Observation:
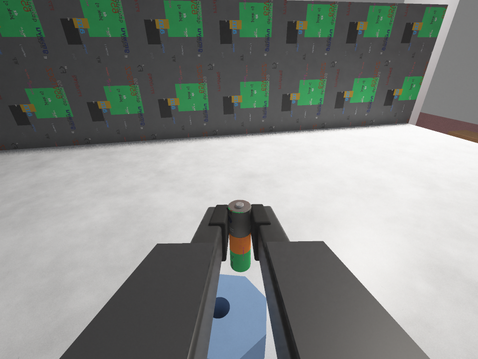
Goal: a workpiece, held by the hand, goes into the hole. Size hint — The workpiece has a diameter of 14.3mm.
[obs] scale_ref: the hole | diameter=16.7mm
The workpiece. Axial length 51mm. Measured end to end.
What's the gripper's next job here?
Move the workpiece 17 mm left and 7 mm to the near side. Then guide it straight in.
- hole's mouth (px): (218, 307)
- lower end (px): (240, 264)
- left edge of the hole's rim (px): (207, 308)
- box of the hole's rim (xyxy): [207, 297, 229, 318]
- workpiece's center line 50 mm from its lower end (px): (239, 205)
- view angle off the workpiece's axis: 42°
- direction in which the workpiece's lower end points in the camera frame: [0.01, 0.88, 0.47]
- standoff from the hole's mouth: 36 mm
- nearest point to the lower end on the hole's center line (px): (215, 274)
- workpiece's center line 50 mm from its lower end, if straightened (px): (239, 205)
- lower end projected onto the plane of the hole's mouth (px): (241, 296)
